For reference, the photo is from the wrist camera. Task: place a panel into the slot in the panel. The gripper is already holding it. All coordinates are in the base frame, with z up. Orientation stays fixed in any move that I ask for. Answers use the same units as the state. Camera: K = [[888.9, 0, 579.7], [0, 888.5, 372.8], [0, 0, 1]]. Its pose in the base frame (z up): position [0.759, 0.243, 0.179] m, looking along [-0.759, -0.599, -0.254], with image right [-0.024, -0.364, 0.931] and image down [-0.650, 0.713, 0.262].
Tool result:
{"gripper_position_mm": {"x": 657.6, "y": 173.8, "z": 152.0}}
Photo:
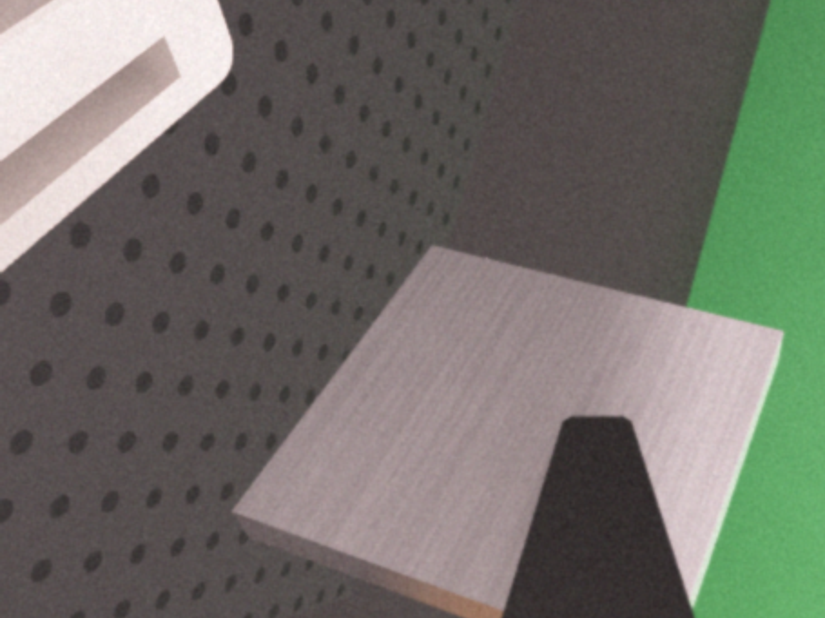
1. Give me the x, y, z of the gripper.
{"x": 657.6, "y": 173.8, "z": 152.0}

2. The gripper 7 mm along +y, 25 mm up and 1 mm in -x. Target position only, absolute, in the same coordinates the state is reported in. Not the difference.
{"x": 656.6, "y": 180.8, "z": 177.0}

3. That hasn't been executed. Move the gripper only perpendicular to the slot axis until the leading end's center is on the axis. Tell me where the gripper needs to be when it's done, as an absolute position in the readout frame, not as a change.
{"x": 671.7, "y": 153.3, "z": 152.0}
